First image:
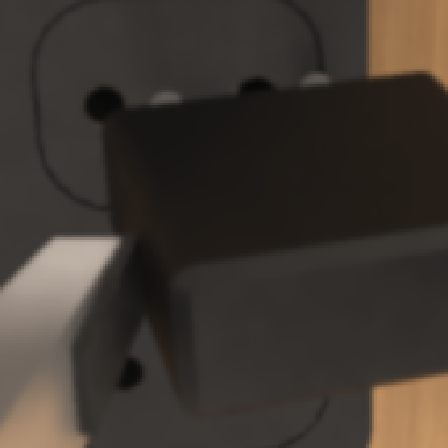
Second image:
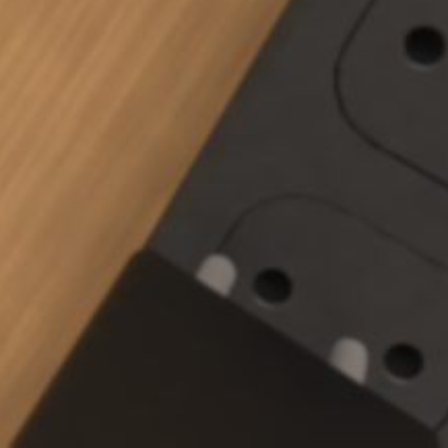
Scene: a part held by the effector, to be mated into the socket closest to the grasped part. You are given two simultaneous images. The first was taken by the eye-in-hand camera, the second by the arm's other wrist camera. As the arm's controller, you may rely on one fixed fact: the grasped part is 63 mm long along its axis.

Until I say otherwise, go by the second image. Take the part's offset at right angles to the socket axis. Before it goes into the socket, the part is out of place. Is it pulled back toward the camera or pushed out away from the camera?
Pulled back

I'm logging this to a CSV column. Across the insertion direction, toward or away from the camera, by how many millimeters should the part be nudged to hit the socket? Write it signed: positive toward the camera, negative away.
-2.5

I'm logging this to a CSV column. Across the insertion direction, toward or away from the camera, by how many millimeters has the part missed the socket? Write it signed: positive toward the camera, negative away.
2.5

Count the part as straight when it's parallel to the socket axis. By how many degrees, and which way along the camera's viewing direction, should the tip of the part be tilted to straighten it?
3° toward the camera

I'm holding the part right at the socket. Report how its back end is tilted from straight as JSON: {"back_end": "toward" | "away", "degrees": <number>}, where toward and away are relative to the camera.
{"back_end": "toward", "degrees": 3}

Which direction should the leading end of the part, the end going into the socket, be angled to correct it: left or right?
left

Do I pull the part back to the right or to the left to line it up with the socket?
right
